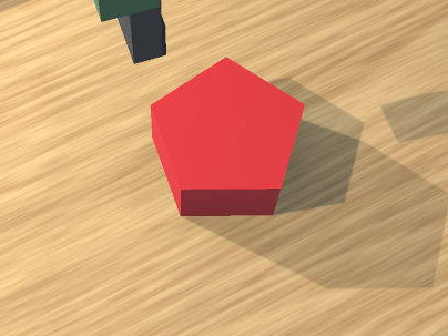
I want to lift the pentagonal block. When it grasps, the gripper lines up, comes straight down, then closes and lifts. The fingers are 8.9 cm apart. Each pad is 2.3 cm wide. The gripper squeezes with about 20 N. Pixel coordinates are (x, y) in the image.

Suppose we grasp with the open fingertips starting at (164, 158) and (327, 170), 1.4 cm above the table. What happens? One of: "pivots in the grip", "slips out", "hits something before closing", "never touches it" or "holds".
hits something before closing
